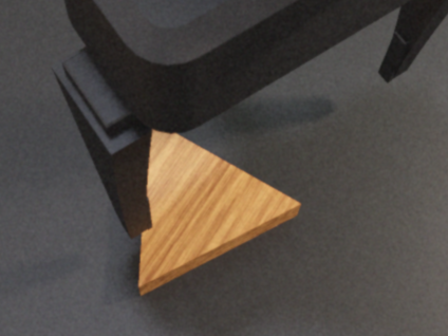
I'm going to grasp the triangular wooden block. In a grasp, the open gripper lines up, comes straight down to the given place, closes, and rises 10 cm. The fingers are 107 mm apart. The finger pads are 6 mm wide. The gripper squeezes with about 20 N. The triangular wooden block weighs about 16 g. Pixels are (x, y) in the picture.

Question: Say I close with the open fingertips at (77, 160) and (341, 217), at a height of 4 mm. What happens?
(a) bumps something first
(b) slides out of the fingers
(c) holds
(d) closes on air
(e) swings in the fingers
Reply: c
